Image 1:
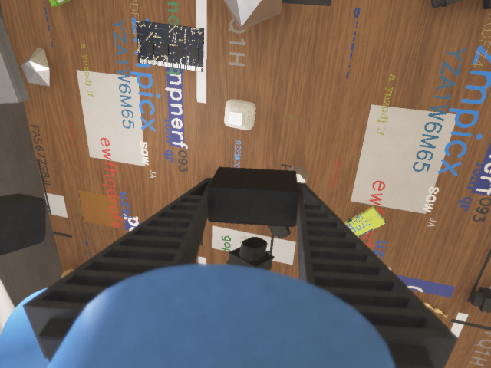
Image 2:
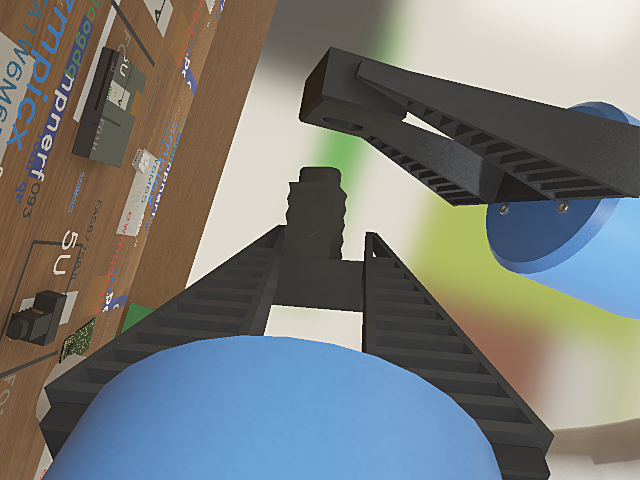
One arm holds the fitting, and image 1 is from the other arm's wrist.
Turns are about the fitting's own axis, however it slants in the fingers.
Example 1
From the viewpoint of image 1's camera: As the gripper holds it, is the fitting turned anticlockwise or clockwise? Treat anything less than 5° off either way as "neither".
Clockwise
